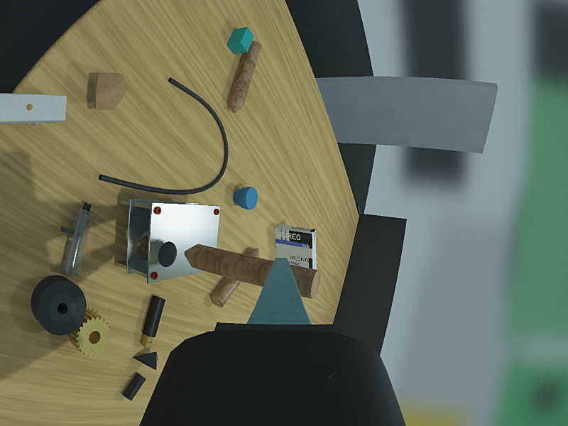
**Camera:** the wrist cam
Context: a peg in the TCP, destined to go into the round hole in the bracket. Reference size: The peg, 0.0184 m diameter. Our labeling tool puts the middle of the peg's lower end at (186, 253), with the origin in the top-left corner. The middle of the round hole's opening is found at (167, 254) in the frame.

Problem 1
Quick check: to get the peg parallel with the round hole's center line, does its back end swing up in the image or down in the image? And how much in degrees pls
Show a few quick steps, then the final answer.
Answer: Tip at (186, 253)
50 mm back along its center line: (241, 267)
If it were straight, that would be at (239, 266)
The difference has a component of 0.3 px down in the image
At about 1.47 px/mm, that's 0.3 / 1.47 = 0.2 mm
Its back end leans asin(0.2 / 50) = 0° that way
So: 0°
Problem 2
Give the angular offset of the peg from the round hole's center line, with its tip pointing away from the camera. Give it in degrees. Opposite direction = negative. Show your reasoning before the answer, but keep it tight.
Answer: If it were straight, the peg would be seen about 48° from end-on
It's seen about 51° from end-on
Its back end leans 51 - 48 = 3° away from the camera, so its tip points towards the camera
So: -3
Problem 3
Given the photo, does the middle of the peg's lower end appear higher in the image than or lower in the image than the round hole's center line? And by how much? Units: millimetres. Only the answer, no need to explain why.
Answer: higher, 4.7 mm
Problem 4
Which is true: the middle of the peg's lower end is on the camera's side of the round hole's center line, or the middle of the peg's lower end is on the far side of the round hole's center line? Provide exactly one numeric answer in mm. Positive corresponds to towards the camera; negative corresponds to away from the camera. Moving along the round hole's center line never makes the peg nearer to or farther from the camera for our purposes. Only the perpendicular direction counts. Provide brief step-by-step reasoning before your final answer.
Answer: Tip at (186, 253), round hole at (167, 254)
Gap along the axis ≈ 10.2 mm
Pushed straight in, it lands at (176, 250)
Its miss has a component of 7.9 px away from the camera
Scale that way ≈ 0.9 px/mm
Offset = 7.9 / 0.9 = 8.8 mm
So: -8.8
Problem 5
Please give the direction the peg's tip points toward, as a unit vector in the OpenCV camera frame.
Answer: [-0.91, -0.13, 0.39]
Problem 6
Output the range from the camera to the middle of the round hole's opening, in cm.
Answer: 23.7 cm
